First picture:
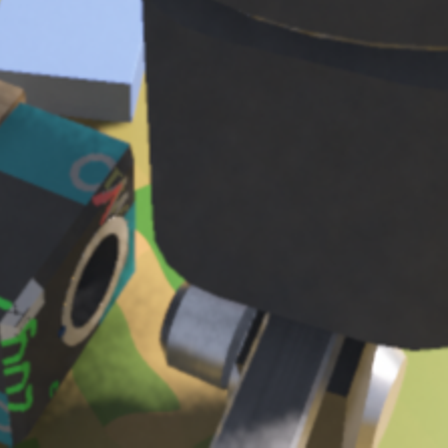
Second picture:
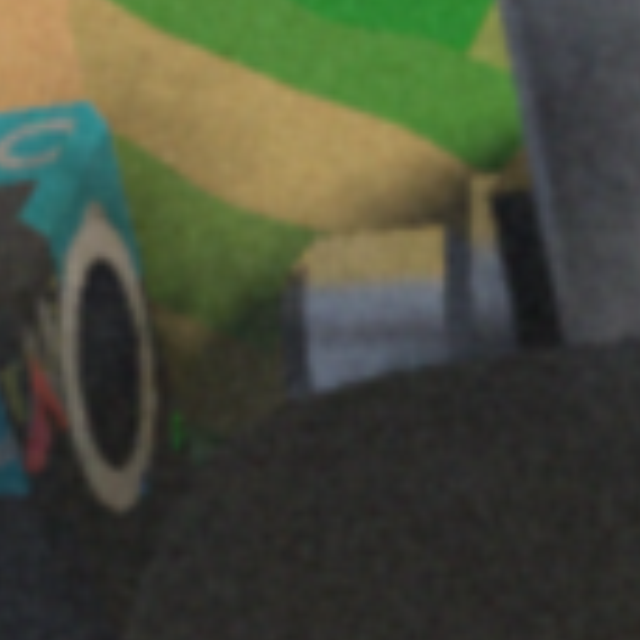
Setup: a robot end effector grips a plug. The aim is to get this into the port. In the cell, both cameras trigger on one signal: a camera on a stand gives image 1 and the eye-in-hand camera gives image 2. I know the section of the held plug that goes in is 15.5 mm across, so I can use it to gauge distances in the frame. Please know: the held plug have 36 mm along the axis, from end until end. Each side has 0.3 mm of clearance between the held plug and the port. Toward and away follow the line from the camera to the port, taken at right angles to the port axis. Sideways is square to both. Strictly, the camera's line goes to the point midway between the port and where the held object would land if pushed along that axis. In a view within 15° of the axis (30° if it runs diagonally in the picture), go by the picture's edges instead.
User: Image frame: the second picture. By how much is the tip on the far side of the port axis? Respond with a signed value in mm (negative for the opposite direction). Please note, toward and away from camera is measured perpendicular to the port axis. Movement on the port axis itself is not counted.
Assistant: 0.0
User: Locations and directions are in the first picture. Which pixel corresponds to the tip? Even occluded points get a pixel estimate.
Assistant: x=174, y=313
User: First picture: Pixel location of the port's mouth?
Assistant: x=95, y=280
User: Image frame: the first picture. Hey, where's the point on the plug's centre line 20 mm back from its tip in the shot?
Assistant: x=291, y=362
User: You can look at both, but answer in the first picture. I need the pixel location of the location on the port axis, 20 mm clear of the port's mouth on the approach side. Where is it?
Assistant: x=207, y=327
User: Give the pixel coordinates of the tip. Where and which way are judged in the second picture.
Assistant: x=297, y=347
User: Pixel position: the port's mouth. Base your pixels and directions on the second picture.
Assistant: x=110, y=364
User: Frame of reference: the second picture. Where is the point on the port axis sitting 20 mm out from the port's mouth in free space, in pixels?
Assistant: x=374, y=341
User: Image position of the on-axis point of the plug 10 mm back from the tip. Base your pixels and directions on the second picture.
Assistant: x=433, y=336
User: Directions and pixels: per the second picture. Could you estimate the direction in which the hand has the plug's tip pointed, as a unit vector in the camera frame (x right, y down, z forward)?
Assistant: [-0.99, 0.08, 0.07]
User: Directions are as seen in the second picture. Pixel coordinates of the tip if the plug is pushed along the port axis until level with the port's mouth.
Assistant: x=110, y=363
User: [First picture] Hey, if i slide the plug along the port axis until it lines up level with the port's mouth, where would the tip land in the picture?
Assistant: x=95, y=280
